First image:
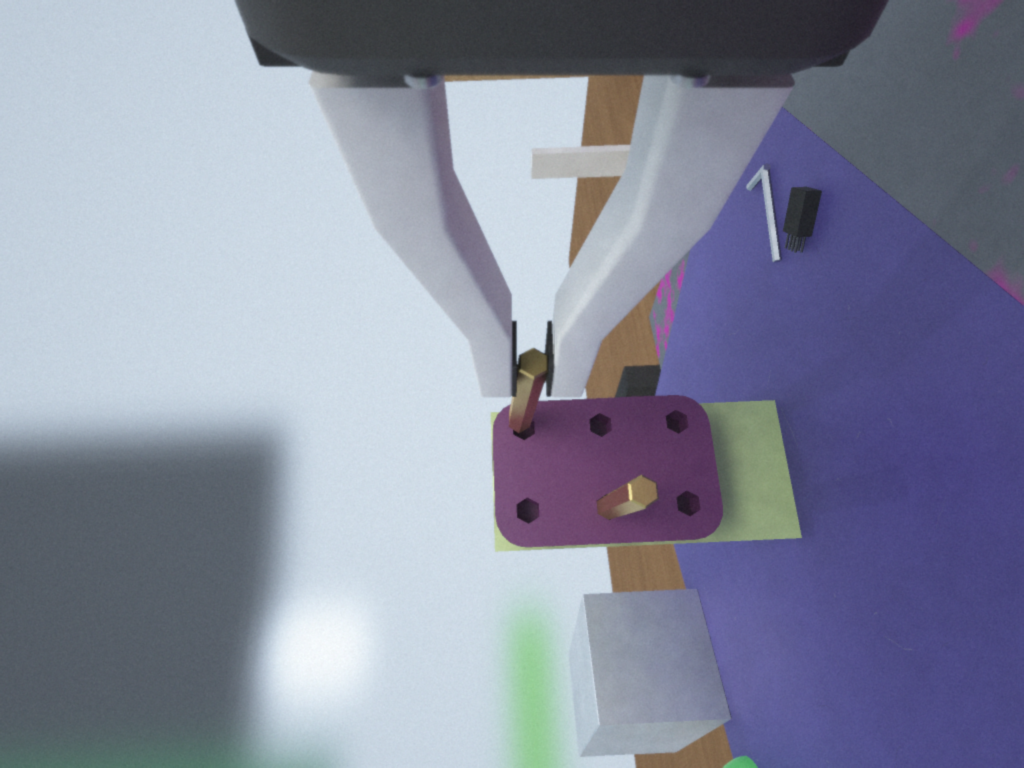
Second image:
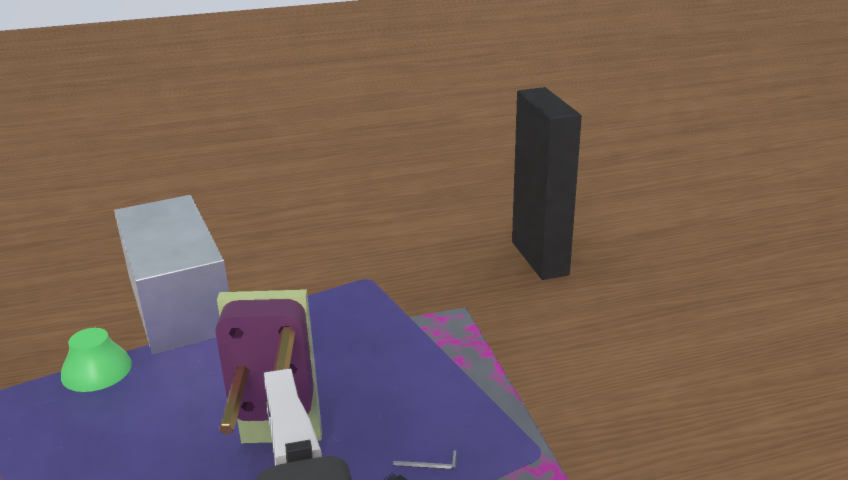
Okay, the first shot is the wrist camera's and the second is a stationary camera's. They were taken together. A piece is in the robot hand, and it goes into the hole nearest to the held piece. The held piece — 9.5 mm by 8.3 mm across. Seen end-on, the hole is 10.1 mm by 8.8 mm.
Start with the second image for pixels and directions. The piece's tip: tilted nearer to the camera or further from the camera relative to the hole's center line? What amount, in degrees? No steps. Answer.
3° nearer
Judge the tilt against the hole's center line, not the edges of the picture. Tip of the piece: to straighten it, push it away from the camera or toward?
Away
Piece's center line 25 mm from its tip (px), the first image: (523, 405)
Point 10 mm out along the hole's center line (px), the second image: (283, 340)
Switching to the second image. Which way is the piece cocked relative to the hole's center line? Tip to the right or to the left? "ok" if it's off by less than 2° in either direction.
ok
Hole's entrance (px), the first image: (523, 428)
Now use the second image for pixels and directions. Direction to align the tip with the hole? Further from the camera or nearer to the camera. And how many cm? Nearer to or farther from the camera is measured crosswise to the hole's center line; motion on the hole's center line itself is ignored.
0.24 cm further
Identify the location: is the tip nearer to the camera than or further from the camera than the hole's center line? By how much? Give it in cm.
0.24 cm nearer
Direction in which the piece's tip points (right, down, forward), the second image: [-0.03, -0.52, 0.85]
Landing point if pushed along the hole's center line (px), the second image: (288, 329)
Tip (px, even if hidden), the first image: (518, 421)
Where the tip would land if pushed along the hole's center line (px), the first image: (518, 423)
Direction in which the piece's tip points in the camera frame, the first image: [-0.05, 0.30, 0.95]
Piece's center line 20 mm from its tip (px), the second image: (284, 351)
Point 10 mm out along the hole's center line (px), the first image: (524, 422)
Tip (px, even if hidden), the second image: (287, 331)
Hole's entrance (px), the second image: (285, 331)
